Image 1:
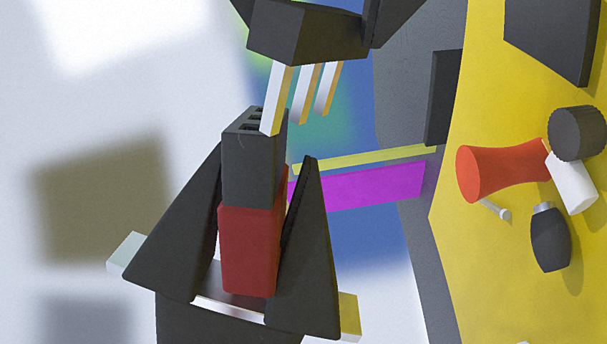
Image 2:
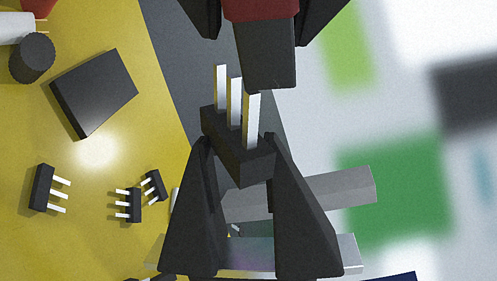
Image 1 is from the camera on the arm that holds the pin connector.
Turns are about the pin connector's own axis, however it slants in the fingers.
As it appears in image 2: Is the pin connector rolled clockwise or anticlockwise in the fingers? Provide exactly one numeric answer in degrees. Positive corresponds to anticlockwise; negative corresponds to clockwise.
+33

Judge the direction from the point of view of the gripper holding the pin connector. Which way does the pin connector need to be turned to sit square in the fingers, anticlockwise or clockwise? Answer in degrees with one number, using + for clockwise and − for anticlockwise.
-33

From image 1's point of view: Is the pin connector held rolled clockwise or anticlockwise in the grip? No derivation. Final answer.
clockwise

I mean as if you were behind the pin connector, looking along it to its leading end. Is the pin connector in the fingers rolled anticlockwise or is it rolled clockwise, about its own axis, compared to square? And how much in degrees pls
clockwise, 33°
